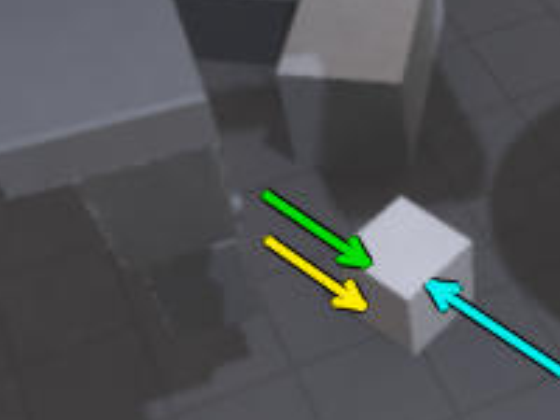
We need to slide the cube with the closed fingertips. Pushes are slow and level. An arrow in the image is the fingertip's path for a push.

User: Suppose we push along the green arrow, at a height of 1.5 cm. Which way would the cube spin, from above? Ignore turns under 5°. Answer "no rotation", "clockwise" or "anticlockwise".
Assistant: anticlockwise
